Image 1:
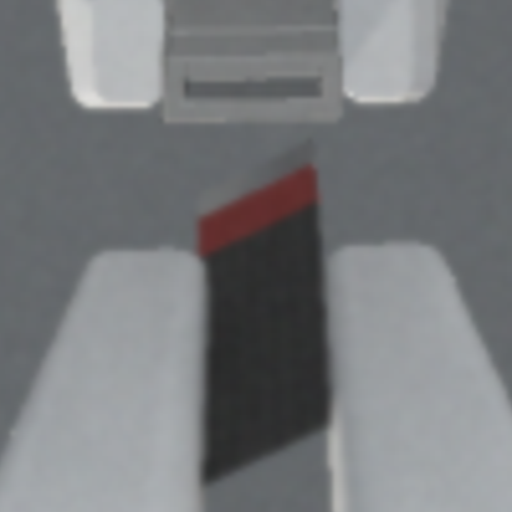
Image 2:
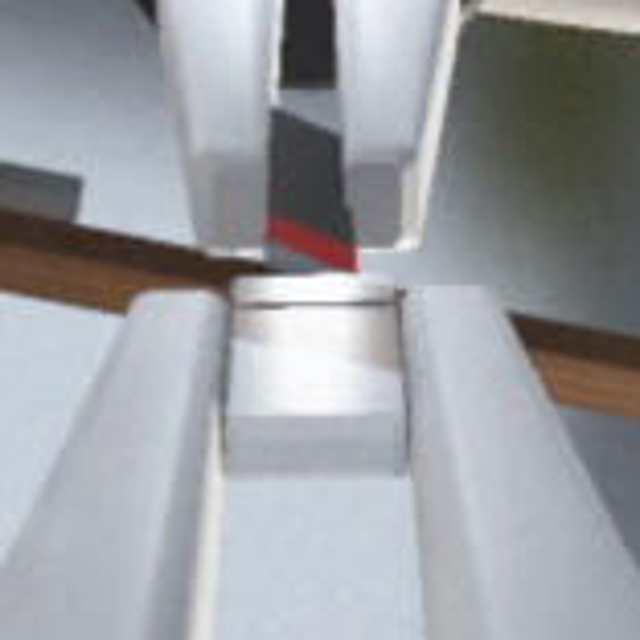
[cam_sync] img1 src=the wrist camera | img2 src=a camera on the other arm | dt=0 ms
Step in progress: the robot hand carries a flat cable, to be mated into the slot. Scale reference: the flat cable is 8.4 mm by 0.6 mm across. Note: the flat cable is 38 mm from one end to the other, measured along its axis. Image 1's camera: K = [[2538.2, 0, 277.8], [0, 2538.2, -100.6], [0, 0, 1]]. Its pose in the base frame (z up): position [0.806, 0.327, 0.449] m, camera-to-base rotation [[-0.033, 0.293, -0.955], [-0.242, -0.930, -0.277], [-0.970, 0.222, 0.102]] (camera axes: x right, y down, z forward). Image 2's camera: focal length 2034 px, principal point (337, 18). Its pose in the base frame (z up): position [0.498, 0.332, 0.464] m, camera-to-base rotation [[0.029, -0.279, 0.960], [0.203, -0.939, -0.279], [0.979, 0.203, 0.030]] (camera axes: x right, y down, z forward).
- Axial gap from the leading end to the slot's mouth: 9.0 mm
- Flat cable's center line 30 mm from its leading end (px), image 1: (261, 380)
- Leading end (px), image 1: (256, 170)
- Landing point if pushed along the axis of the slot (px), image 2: (312, 329)
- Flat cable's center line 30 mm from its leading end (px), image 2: (309, 152)
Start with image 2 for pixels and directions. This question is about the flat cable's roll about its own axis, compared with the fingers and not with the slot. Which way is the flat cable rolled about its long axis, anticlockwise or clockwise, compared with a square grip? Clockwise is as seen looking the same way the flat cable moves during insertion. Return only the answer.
Anticlockwise
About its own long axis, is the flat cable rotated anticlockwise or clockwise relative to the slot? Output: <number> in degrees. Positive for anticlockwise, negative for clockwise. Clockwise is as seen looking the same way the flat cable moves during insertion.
26
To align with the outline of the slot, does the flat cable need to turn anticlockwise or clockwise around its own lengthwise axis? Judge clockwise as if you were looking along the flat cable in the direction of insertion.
Clockwise
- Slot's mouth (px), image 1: (252, 90)
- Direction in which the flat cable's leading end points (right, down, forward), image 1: [-0.02, -0.28, 0.96]
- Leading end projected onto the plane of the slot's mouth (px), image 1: (256, 120)
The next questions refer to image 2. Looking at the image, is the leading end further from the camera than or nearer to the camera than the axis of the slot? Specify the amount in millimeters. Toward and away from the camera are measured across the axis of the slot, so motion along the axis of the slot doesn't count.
Further, 2.2 mm
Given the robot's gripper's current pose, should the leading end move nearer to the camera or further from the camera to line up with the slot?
Nearer
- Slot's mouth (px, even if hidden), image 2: (315, 302)
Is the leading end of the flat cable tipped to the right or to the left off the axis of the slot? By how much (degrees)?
Right, 1 degree
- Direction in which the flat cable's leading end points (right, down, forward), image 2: [0.02, 0.29, -0.96]
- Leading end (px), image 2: (312, 281)
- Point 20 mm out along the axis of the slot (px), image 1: (251, 206)
